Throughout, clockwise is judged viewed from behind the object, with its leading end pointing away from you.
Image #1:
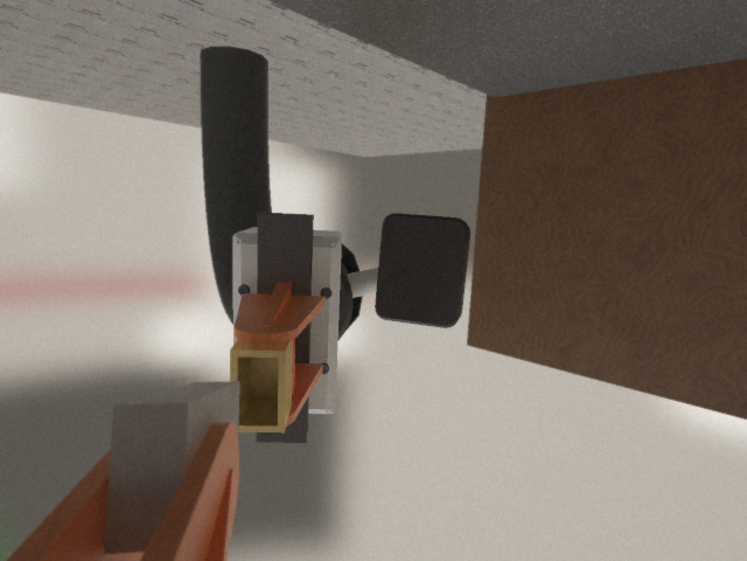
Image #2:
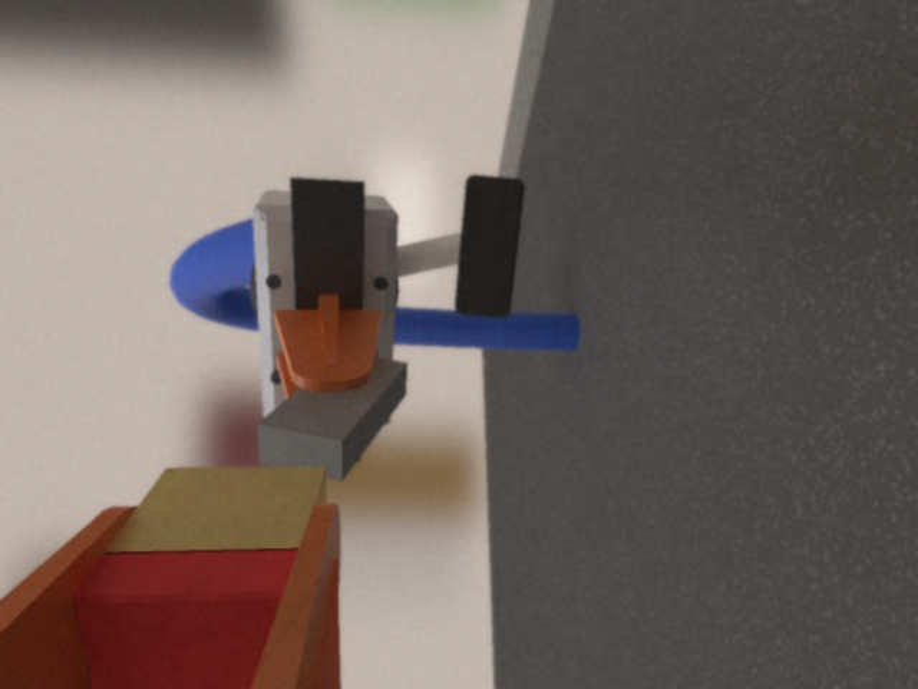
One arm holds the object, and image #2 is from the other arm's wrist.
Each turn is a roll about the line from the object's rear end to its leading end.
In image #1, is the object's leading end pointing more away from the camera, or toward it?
away
